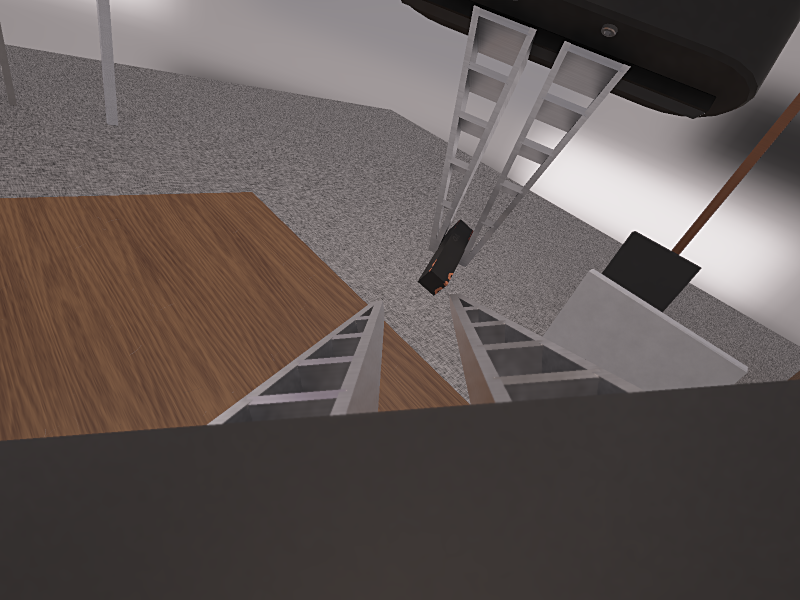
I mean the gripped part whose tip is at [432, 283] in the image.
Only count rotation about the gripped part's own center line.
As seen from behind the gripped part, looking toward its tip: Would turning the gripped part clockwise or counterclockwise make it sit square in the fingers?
Clockwise
